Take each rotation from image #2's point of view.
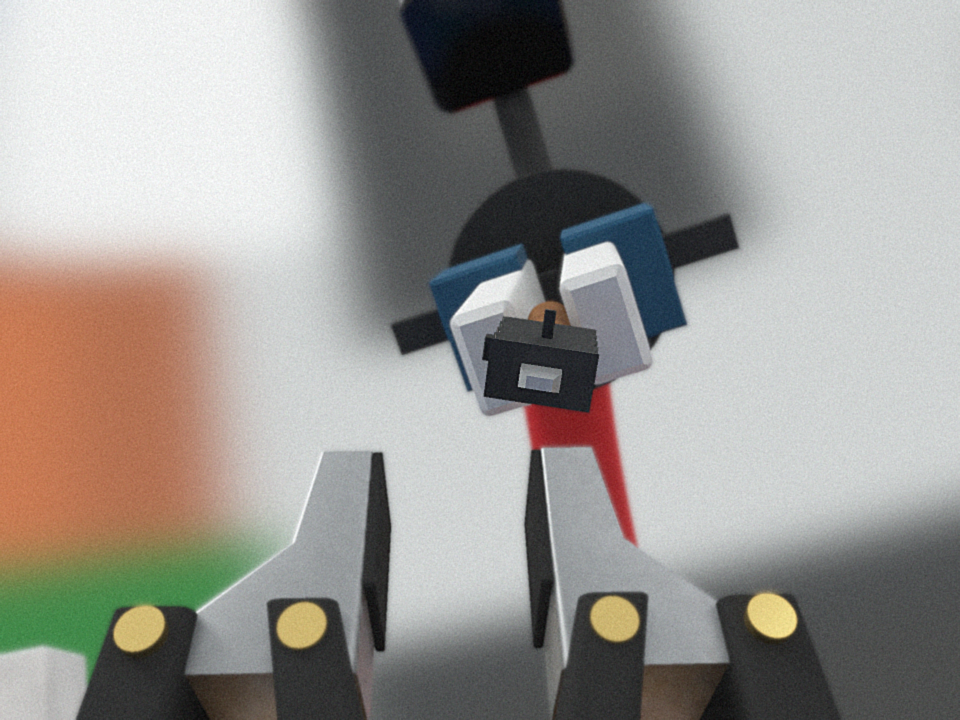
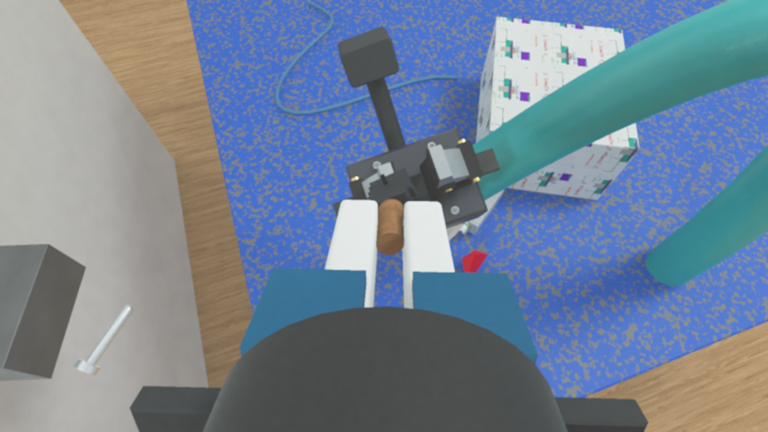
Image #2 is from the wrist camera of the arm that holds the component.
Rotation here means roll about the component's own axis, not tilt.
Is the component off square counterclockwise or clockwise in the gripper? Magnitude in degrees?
counterclockwise, 26°

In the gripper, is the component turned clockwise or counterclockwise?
counterclockwise

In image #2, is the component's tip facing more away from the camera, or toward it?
away
